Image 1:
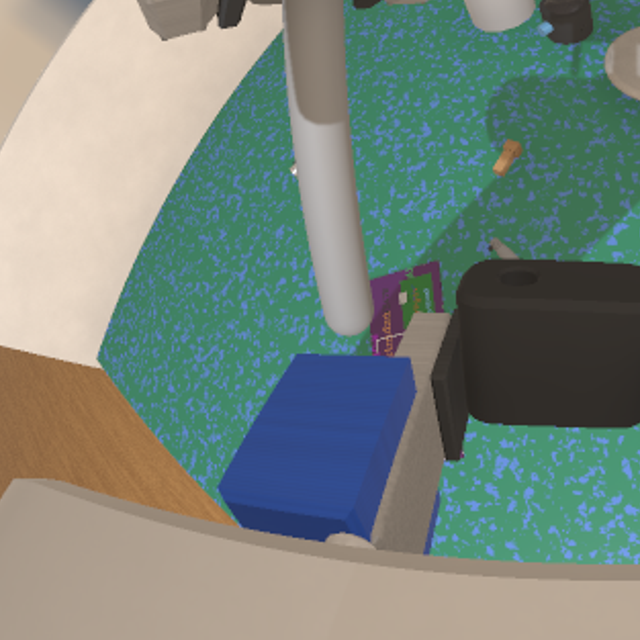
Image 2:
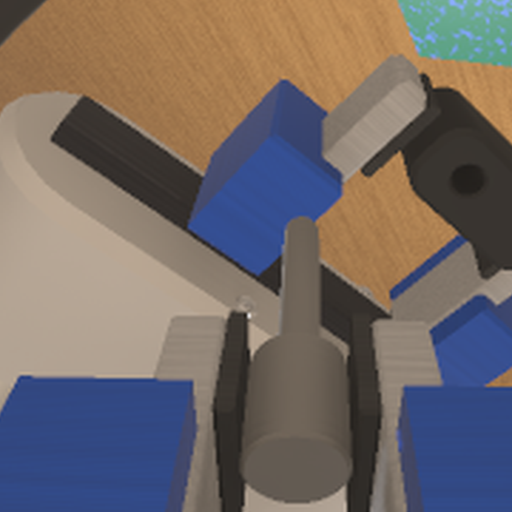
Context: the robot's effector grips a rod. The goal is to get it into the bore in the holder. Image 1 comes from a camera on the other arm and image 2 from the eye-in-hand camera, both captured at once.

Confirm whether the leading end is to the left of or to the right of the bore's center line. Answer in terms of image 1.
Left

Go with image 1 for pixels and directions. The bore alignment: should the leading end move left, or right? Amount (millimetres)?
Right, 22.4 mm

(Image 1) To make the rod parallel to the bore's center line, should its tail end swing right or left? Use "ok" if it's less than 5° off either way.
ok

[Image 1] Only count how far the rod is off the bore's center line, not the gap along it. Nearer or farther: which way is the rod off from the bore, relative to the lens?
Nearer
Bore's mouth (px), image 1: [518, 275]
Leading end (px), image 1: [353, 331]
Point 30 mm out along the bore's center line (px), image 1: [519, 75]
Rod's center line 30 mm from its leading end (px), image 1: [315, 57]
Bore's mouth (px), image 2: [468, 181]
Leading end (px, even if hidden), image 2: [302, 225]
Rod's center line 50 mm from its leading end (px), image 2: [296, 447]
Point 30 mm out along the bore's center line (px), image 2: [508, 278]
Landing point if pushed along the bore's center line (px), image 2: [302, 213]
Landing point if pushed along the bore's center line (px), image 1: [360, 362]

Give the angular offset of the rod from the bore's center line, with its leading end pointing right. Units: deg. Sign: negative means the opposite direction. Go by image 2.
0
